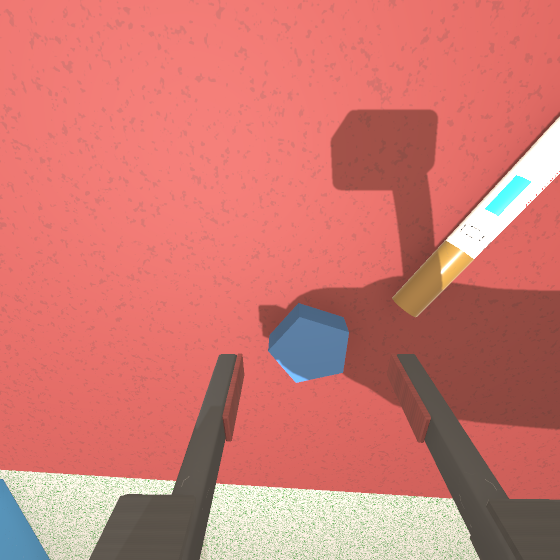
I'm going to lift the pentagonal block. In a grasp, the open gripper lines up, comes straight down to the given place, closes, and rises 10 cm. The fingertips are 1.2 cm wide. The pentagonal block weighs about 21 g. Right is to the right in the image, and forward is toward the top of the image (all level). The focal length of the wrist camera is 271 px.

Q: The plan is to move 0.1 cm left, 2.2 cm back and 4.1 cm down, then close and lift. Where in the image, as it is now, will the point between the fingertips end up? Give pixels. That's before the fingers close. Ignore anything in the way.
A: [305, 345]

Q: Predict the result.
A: It's held firmly, and lifts cleanly.

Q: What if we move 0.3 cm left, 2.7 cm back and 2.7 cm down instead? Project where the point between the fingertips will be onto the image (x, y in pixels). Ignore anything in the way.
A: [302, 368]

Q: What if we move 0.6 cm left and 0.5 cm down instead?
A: [301, 356]
